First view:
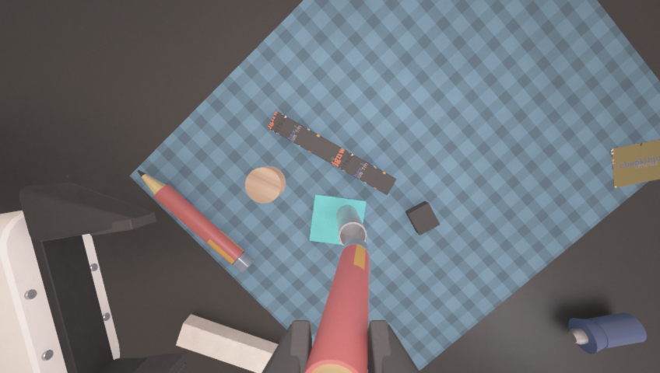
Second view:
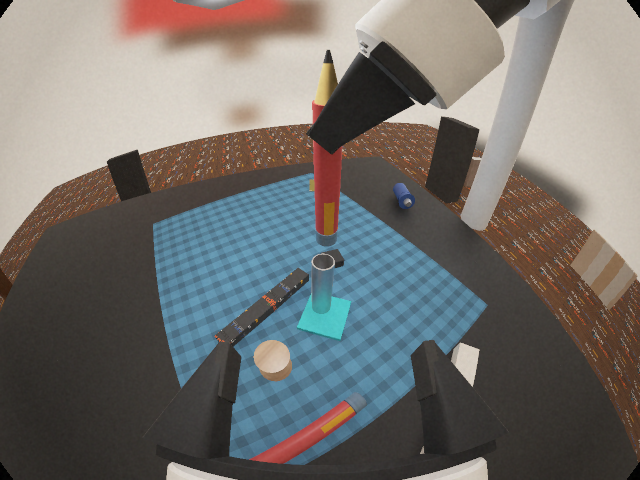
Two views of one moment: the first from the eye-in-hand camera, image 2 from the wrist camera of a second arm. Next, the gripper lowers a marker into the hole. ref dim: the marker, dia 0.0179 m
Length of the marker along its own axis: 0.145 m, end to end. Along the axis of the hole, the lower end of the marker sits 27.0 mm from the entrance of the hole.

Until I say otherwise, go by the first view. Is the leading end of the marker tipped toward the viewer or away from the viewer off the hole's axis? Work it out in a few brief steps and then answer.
Leading end at (356, 250)
50 mm back along its center line: (350, 284)
If it were straight, that would be at (365, 285)
The difference has a component of 4.3 px toward the viewer
At about 1.93 px/mm, that's 4.3 / 1.93 = 2.2 mm
Its tail end leans asin(2.2 / 50) = 3° that way, so its leading end points away from the viewer
Answer: away
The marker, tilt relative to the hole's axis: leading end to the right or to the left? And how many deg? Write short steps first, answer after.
Leading end at (356, 250)
50 mm back along its center line: (350, 284)
If it were straight, that would be at (365, 285)
The difference has a component of 13.7 px to the left
At about 2.03 px/mm, that's 13.7 / 2.03 = 6.7 mm
Its tail end leans asin(6.7 / 50) = 8° that way, so its leading end points to the right
Answer: right, 8°
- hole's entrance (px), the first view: (352, 236)
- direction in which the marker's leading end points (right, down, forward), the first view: [0.14, -0.11, 0.98]
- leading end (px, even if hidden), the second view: (326, 239)
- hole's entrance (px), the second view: (323, 261)
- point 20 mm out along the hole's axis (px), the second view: (324, 245)
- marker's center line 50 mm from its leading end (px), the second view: (327, 191)
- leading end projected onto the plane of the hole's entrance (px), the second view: (325, 261)
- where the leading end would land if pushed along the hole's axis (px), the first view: (352, 238)
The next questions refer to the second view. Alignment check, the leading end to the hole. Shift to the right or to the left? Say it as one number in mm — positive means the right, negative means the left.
-1.9
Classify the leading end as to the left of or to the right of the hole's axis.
right
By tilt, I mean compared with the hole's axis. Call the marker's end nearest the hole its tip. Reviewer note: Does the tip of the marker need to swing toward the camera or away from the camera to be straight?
The tip needs to swing 8° toward the camera.
